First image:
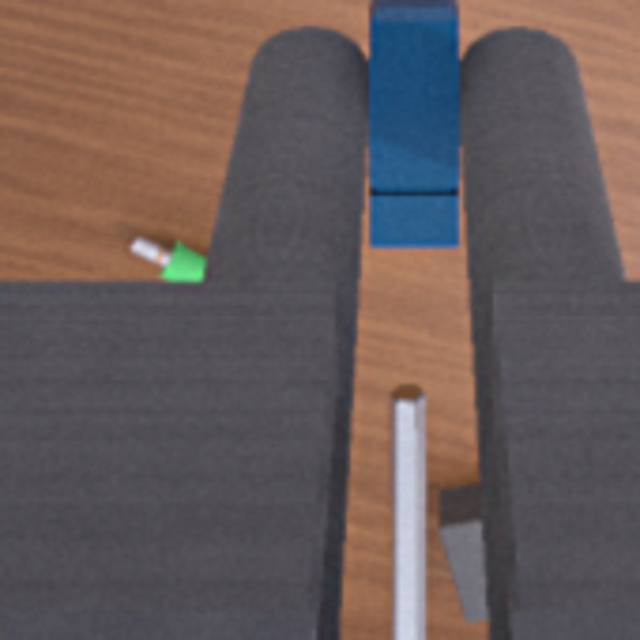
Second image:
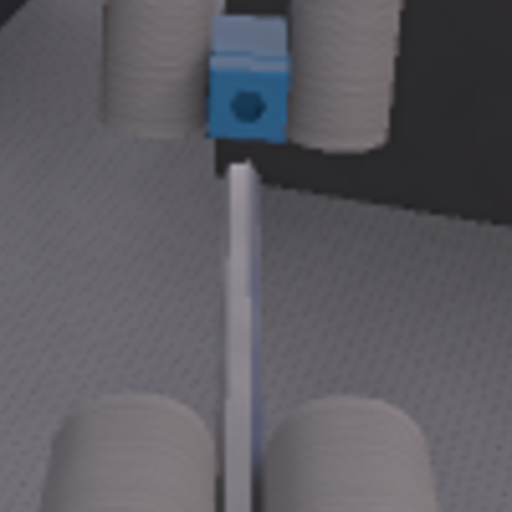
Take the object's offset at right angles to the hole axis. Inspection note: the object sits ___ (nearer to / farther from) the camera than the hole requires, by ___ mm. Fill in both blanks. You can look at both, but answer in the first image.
Farther from, 2 mm
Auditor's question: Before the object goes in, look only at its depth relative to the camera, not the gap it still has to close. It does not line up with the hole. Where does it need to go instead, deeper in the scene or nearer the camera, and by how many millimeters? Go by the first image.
Nearer the camera, 2 mm
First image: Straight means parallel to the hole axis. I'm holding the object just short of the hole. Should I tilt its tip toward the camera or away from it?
Away from the camera.
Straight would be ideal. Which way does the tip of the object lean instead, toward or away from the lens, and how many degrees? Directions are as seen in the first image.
Toward the lens, 3°
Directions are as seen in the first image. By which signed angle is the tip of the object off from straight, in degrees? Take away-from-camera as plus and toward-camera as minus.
-3°
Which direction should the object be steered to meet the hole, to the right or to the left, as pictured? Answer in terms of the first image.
It should be steered to the right.
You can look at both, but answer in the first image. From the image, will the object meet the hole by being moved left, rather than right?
No
